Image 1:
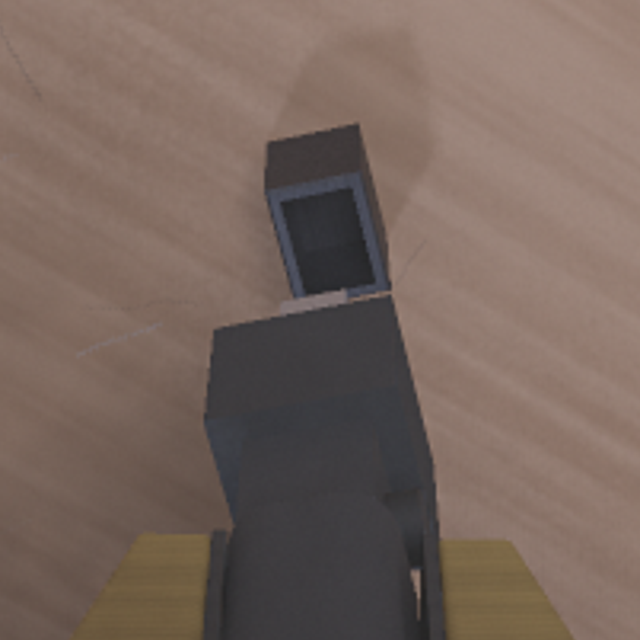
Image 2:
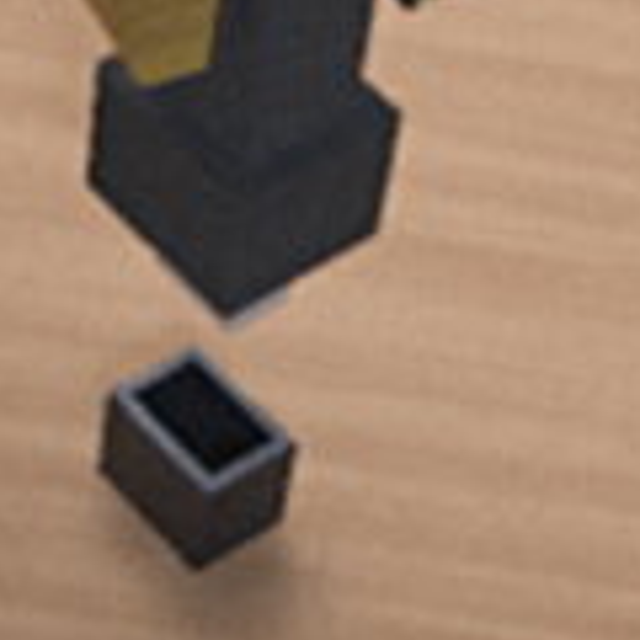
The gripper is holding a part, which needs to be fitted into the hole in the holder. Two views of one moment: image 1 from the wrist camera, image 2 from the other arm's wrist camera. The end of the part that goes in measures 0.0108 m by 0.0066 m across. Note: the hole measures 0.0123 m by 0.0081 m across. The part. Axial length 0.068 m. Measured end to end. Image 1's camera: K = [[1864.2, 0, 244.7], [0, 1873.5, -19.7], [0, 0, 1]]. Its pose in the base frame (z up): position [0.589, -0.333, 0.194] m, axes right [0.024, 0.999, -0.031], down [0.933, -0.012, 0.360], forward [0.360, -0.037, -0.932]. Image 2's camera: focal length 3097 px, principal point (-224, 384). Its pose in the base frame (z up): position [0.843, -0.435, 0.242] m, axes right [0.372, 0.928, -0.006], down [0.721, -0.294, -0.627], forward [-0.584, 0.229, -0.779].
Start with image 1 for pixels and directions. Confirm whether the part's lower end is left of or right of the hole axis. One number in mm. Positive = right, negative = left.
-1

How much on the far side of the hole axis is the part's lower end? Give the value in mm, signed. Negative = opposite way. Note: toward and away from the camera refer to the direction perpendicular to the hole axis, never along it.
0

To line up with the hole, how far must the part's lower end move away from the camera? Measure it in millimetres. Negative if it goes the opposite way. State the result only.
0

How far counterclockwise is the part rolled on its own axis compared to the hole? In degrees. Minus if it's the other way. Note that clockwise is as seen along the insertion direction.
0.0
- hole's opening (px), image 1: (328, 242)
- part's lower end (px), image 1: (325, 339)
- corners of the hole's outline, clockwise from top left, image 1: (279, 201), (352, 186), (376, 283), (305, 297)
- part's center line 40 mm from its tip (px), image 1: (323, 608)
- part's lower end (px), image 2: (219, 284)
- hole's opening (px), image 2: (202, 416)
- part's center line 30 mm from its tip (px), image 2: (254, 47)
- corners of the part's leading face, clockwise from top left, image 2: (155, 264), (209, 234), (283, 305), (228, 336)
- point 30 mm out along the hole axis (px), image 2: (237, 202)
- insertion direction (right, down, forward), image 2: [0.01, 0.63, 0.78]
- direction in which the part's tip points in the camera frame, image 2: [0.02, 0.62, 0.78]
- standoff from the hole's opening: 19 mm
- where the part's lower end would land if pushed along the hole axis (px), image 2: (197, 419)
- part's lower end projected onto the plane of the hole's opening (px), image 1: (323, 243)
